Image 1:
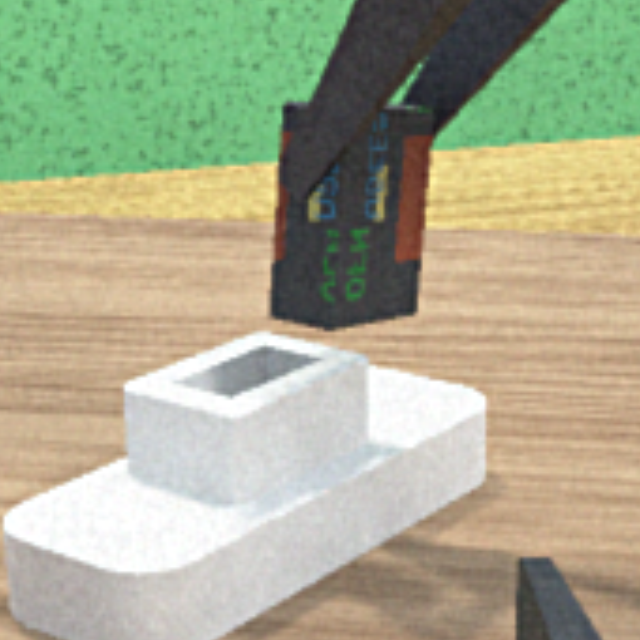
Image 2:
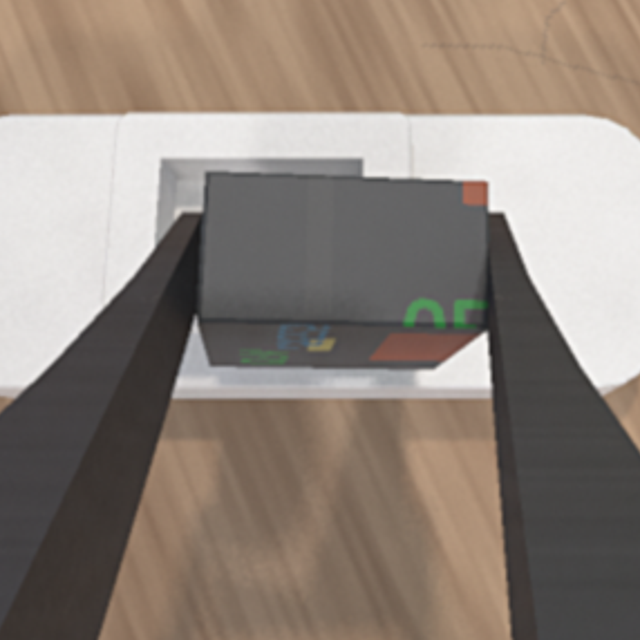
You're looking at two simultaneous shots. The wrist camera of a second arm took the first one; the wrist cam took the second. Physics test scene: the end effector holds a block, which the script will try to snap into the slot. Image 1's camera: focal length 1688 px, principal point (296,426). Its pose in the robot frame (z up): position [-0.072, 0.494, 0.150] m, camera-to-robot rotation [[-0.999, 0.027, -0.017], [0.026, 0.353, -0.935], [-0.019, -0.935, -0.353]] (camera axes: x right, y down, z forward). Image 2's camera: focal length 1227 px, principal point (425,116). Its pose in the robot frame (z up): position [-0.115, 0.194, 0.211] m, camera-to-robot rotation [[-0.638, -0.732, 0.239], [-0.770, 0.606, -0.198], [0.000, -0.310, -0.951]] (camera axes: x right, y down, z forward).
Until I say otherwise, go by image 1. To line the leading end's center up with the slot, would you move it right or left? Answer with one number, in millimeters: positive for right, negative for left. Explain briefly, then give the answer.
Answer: Leading end at (343,316), slot at (248,370)
Gap along the axis ≈ 11.0 mm
Pushed straight in, it lands at (344,371)
Its miss has a component of 96.3 px right
Scale that way ≈ 5.2 px/mm
Offset = 96.3 / 5.2 = 18.5 mm
Answer: -18.5
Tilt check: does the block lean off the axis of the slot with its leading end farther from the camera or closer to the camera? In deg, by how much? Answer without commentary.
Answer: closer, 6 deg
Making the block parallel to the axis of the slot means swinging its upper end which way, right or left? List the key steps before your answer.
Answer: Leading end at (343,316)
30 mm back along its center line: (356,157)
If it were straight, that would be at (342,160)
The difference has a component of 14.7 px right
At about 5.43 px/mm, that's 14.7 / 5.43 = 2.7 mm
Its upper end leans asin(2.7 / 30) = 5° that way, so its leading end points left
Answer: left
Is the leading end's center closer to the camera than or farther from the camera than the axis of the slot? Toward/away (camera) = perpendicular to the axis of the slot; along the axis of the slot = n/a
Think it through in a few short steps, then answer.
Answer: Image 1: leading end at (343,316), slot at (248,370)
Image 2: leading end at (324,310), slot at (259,210)
Let g be the gap along the axis, d the offset away from image 1's camera, and s the offset to the right in image 1
s ≈ 18.5 mm
In image 1 it looks 9.7 mm out along the axis: 0.95 g + 0.32 d - 0.01 s = 9.7
In image 2 it looks 1.2 mm across the axis (right is positive): 0.99 d + 0.15 s = 1.2
Solving: g = 10.9 mm, d = -1.6 mm
Answer: closer
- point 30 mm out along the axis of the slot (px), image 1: (243,218)
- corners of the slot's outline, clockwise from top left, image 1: (168,383), (263,344), (324,358), (230,399)
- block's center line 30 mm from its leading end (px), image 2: (340,267)
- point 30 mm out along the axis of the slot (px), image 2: (226,149)
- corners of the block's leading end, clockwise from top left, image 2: (219,254), (429,259), (429,367), (213,363)
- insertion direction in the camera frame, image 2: [0.00, 0.31, 0.95]
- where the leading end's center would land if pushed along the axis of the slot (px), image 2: (330,323)
